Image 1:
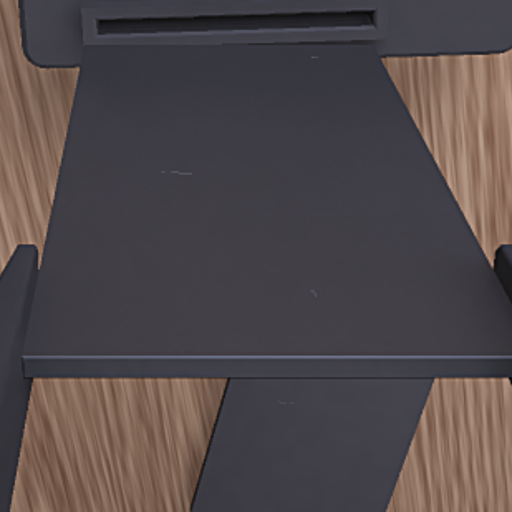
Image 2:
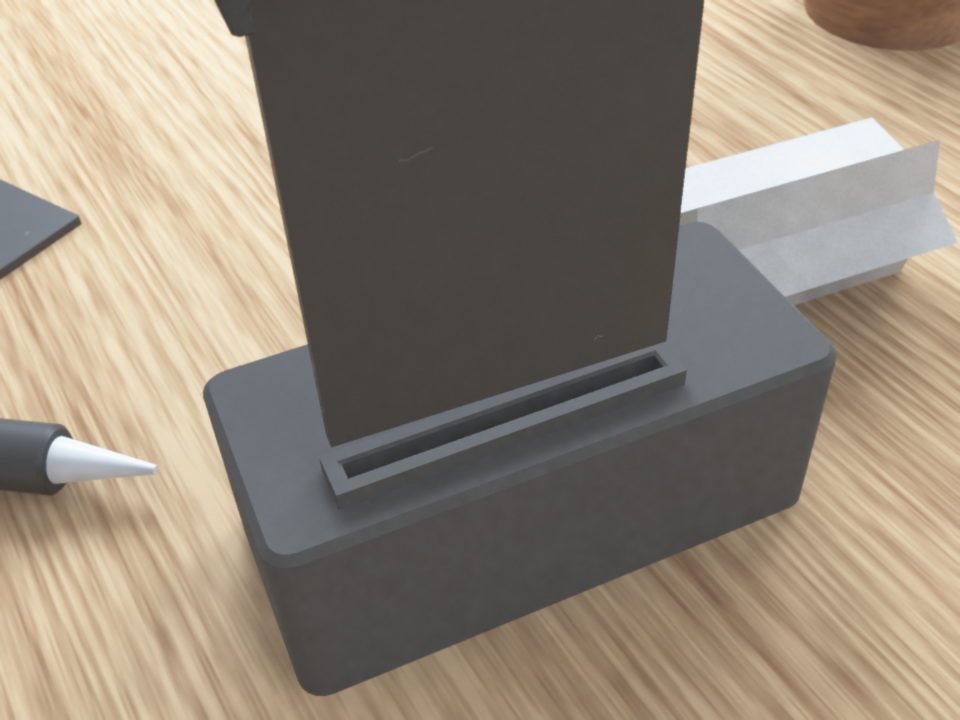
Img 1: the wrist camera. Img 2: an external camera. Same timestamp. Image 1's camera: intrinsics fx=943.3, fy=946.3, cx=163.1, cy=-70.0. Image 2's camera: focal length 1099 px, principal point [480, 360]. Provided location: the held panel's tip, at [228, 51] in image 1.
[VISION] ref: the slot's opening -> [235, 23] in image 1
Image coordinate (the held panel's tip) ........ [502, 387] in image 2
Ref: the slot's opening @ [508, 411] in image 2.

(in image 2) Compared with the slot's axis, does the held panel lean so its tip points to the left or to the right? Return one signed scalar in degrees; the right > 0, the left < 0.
0
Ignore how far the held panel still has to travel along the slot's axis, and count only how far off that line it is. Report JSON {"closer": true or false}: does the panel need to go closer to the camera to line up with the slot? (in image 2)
{"closer": false}
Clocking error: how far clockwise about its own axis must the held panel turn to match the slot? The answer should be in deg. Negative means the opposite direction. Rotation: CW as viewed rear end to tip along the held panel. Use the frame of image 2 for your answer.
-2
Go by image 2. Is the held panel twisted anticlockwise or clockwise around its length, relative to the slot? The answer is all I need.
clockwise
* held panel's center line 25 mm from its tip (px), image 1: [237, 102]
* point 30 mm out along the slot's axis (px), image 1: [245, 79]
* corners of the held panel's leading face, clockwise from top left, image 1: [84, 44], [373, 44], [372, 58], [84, 58]
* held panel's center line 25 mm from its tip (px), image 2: [498, 280]
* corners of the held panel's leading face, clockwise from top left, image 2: [326, 435], [657, 331], [666, 342], [331, 448]
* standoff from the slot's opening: 10.1 mm
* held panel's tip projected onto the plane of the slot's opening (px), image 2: [503, 424]
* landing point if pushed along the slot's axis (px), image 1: [225, 34]
